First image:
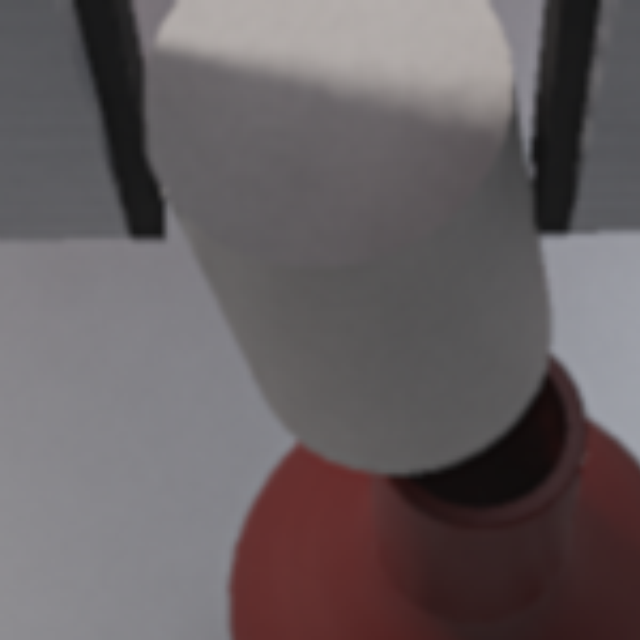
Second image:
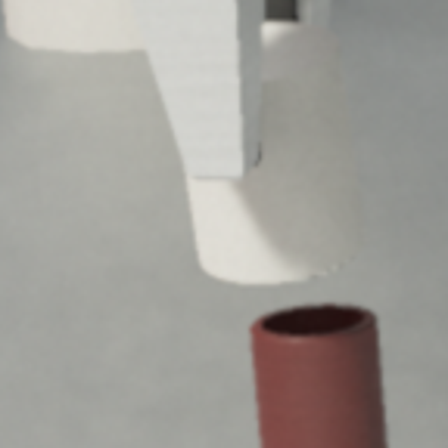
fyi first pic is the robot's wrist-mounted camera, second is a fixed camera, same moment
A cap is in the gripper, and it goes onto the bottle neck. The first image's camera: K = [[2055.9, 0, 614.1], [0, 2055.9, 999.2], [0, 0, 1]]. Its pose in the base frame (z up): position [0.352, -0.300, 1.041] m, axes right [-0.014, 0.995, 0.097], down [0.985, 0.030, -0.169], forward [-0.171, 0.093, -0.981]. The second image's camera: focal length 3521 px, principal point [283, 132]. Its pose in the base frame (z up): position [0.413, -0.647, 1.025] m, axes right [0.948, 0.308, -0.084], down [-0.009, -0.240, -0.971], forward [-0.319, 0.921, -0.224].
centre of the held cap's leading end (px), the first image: [401, 331]
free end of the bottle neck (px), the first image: [478, 423]
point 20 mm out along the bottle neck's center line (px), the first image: [489, 258]
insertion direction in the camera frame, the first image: [-0.10, 0.17, 0.98]
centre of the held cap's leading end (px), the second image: [283, 250]
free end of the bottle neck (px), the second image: [313, 320]
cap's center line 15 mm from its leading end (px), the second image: [264, 122]
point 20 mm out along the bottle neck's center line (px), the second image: [298, 144]
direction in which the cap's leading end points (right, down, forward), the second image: [0.14, 0.92, 0.36]
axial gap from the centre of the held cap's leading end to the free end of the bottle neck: 9.4 mm
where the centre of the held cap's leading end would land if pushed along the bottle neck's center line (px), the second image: [290, 333]
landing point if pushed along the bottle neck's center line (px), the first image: [401, 403]
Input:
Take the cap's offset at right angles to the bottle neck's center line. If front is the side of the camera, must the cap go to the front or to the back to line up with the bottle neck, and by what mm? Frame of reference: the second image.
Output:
To the back, 4.3 mm.
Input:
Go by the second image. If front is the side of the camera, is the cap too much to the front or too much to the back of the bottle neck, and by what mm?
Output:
Too much to the front, 4.3 mm.
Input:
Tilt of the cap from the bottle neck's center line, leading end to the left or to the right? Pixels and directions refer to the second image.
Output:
right
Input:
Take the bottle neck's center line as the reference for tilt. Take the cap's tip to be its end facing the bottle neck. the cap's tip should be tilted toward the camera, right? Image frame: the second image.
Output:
yes
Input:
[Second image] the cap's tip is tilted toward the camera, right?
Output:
no
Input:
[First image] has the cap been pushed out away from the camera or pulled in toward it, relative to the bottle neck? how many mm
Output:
pushed out away from the camera, 1.0 mm
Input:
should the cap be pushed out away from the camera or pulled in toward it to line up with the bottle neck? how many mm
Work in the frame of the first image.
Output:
pulled in toward the camera, 1.0 mm
